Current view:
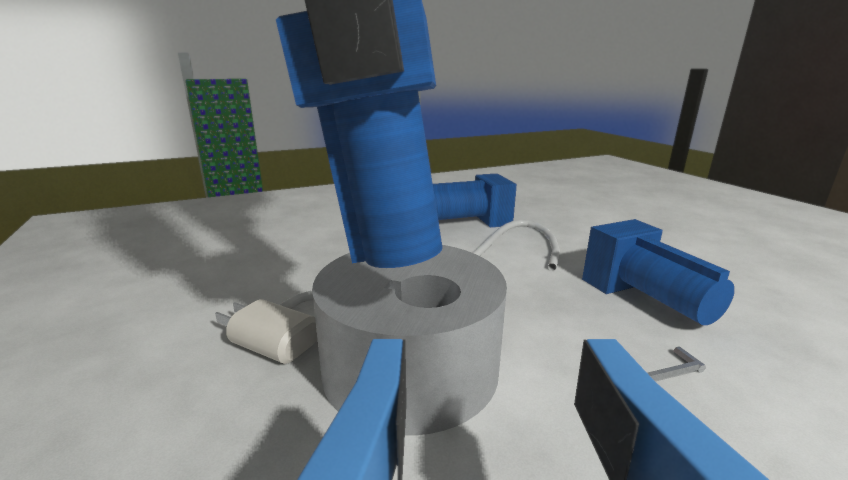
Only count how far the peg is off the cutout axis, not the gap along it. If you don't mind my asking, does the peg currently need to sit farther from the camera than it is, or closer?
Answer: farther

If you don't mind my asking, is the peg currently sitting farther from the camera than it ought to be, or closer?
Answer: closer

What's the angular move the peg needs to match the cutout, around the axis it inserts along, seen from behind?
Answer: 15 degrees clockwise

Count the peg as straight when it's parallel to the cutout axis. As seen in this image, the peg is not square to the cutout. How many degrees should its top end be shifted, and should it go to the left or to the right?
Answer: 10 degrees, to the right

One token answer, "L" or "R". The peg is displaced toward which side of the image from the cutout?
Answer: L

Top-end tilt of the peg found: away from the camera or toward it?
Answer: The top end is tilted 5° away from the camera.

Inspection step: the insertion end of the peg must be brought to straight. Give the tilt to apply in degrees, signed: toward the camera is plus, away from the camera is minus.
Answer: -5°

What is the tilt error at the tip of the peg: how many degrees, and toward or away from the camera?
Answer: 5° toward the camera
